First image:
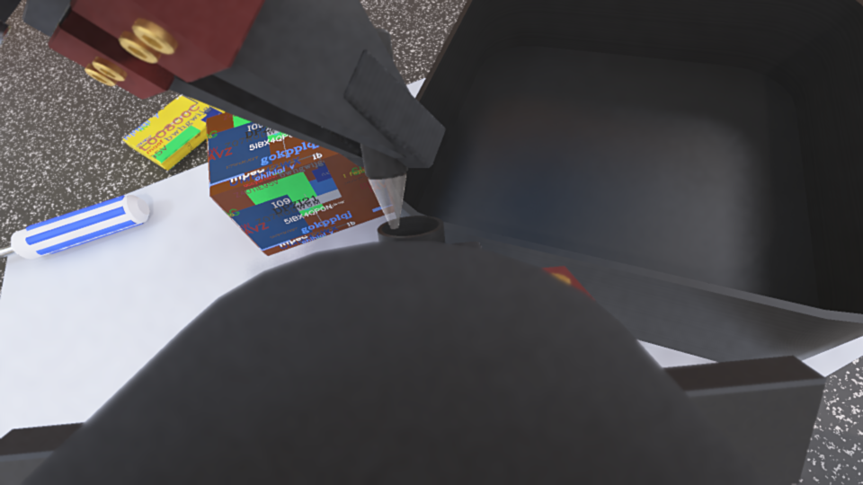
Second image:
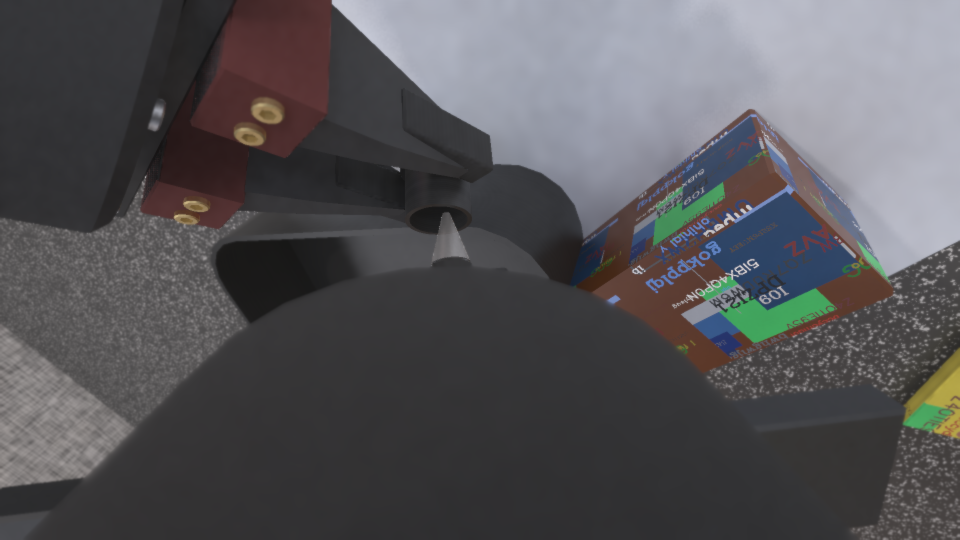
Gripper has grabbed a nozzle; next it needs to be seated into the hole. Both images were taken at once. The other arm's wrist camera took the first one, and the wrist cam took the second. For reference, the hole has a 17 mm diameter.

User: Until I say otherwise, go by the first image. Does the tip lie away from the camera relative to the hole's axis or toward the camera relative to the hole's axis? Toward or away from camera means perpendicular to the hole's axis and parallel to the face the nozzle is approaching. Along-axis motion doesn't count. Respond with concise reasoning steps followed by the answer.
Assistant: The first image: tip at (394, 227), hole at (410, 225)
The second image: tip at (446, 214), hole at (438, 220)
Let g be the gap along the axis, d the offset away from the first image's camera, and s the offset to the right in the first image
s ≈ -4.6 mm
In the first image it looks -0.1 mm out along the axis: 0.95 g + 0.32 d + 0.01 s = -0.1
In the second image it looks 2.2 mm across the axis (right is positive): 0.81 d - 0.59 s = 2.2
Solving: g = 0.2 mm, d = -0.6 mm
Final answer: toward
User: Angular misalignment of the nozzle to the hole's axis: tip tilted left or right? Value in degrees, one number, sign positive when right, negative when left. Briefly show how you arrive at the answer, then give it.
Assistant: Tip at (394, 227)
10 mm back along its center line: (389, 194)
If it were straight, that would be at (390, 194)
The difference has a component of 0.7 px left
At about 3.56 px/mm, that's 0.7 / 3.56 = 0.2 mm
Its back end leans asin(0.2 / 10) = 1° that way, so its tip points right
Final answer: 1
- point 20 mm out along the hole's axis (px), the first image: (402, 157)
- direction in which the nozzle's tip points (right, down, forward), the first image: [0.11, 0.95, 0.31]
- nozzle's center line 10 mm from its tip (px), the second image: (449, 246)
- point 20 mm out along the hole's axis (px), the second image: (440, 285)
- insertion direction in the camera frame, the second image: [-0.06, -0.93, 0.36]
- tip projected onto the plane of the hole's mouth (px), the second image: (446, 213)
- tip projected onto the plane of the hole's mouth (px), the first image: (394, 228)
